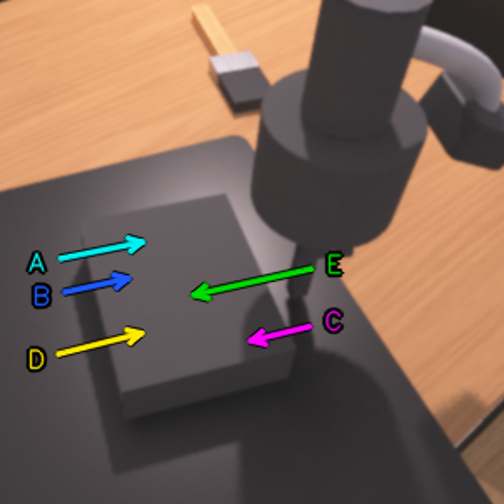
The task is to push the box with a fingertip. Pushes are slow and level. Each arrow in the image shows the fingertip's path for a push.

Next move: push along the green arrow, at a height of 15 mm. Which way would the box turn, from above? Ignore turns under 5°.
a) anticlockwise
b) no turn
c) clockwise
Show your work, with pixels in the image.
The push goes from (311, 268) to (194, 294).
In the image, it goes mostly left.
The center of mass is at (179, 297).
The push's line passes through the center of mass.
Pushing left, through the center of mass, slides it with almost no turn.
Answer: b
